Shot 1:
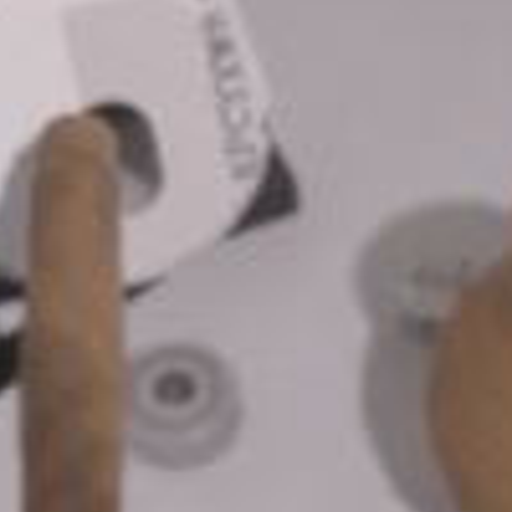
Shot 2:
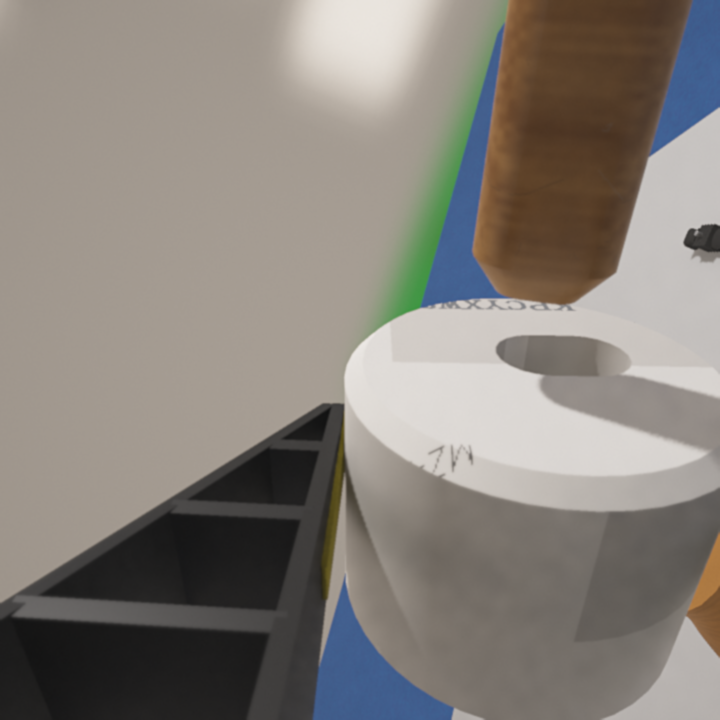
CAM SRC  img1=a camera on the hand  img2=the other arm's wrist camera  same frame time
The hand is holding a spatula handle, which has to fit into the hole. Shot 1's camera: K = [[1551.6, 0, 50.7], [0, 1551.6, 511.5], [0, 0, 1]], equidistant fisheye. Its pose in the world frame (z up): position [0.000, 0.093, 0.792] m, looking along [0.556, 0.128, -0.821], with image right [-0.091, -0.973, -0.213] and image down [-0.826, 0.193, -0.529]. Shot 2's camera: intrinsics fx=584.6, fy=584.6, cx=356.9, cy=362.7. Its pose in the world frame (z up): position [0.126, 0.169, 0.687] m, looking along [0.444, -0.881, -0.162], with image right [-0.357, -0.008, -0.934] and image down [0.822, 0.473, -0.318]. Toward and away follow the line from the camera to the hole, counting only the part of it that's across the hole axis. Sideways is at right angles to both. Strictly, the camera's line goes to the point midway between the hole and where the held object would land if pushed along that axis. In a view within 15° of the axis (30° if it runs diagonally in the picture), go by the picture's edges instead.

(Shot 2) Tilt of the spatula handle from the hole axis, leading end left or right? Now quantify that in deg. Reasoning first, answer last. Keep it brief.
Leading end at [536, 291]
20 mm back along its center line: [575, 104]
If it were straight, that would be at [566, 103]
The difference has a component of 9.2 px right
At about 10.6 px/mm, that's 9.2 / 10.6 = 0.9 mm
Its back end leans asin(0.9 / 20) = 3° that way, so its leading end points left
Answer: 3 degrees left

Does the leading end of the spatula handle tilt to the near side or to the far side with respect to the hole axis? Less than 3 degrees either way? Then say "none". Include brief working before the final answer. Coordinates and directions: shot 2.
If it were straight, the spatula handle would be seen about 70° from end-on
It's seen about 68° from end-on
Its back end leans 70 - 68 = 2° to the near side, so its leading end points to the far side
Answer: none

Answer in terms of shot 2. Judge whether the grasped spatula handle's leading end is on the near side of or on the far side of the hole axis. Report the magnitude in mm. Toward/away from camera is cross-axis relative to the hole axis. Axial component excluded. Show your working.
Shot 2: leading end at [536, 291], hole at [562, 354]
Shot 1: leading end at [76, 156], hole at [115, 160]
Let g be the gap along the axis, d the offset away from shot 2's camera, and s the offset to the right in shot 2
s ≈ -4.3 mm
In shot 2 it looks 6.6 mm out along the axis: 0.9 g + 0.43 d + 0.01 s = 6.6
In shot 1 it looks -4.8 mm across the axis (right is positive): 0.97 d - 0.23 s = -4.8
Solving: g = 10.2 mm, d = -6.0 mm
Answer: 6.0 mm to the near side

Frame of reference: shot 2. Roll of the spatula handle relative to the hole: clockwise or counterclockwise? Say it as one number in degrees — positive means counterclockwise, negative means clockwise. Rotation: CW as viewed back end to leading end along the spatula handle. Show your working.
Across its leading end, its midline runs from [494, 286] to [578, 297]
Matched to the hole, that would run from [495, 290] to [576, 293]
So it's rolled about 13° clockwise
Answer: -13

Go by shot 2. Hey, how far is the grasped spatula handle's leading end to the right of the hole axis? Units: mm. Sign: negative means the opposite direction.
-4.3

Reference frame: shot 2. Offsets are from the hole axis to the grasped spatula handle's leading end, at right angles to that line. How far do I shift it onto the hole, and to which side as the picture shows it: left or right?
4.3 mm to the right
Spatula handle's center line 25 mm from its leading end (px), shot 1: [74, 252]
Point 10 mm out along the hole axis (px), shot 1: [119, 191]
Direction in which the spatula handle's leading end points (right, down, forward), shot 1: [0.02, -0.62, 0.78]
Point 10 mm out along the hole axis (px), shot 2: [576, 281]
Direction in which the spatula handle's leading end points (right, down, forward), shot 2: [-0.04, 0.86, 0.51]
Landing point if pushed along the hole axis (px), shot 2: [523, 369]
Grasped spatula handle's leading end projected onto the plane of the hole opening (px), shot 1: [74, 126]

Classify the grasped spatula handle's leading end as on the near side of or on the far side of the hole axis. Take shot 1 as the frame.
Near side
